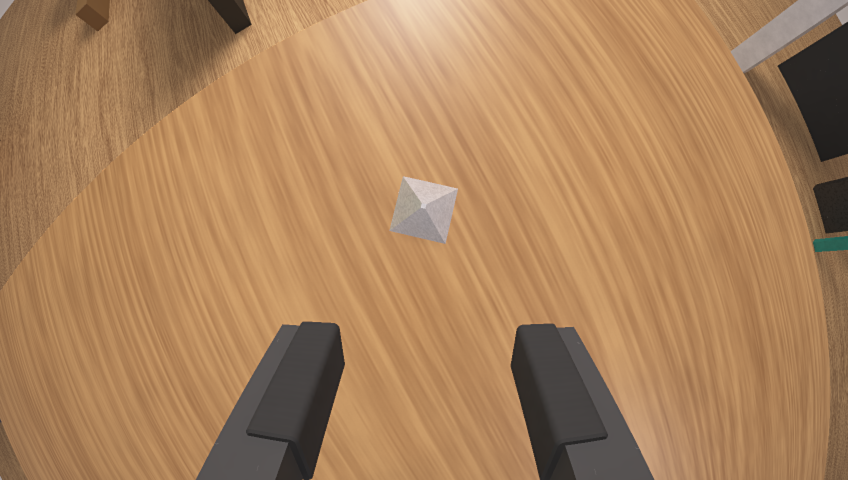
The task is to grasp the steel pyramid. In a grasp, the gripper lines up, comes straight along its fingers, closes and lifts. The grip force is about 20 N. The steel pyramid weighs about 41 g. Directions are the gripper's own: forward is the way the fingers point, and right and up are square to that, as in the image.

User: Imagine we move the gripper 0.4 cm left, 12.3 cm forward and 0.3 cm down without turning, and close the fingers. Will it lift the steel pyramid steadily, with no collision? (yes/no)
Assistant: no

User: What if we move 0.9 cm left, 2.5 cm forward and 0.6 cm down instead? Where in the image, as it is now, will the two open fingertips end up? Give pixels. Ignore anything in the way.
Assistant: (332, 312) and (466, 315)

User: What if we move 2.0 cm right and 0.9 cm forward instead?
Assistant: (422, 328) and (574, 324)

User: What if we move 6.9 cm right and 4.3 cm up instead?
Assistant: (641, 181) and (754, 193)

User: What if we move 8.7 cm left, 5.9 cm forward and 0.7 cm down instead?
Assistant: (196, 264) and (275, 267)

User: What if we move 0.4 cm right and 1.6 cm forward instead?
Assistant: (368, 312) and (517, 313)

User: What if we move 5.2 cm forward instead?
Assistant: (372, 260) and (485, 261)

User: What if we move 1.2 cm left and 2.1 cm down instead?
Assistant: (310, 397) and (459, 404)
